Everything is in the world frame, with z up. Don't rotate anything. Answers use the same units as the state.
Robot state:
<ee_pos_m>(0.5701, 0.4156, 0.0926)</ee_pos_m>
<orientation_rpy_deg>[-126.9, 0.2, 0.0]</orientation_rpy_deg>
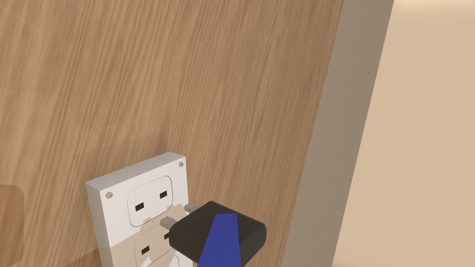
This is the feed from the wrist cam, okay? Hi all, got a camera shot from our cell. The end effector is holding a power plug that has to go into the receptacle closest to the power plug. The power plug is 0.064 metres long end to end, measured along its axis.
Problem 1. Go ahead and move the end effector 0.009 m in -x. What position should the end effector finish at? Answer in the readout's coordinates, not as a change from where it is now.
(0.5611, 0.4156, 0.0926)

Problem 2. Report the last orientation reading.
[-126.9, 0.2, 0.0]
